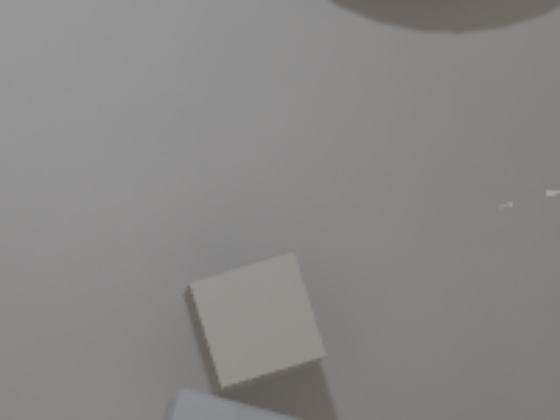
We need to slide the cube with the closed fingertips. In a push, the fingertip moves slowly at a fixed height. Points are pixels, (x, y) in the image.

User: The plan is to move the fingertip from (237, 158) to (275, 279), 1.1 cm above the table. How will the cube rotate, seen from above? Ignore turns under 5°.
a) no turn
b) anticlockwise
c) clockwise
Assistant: c
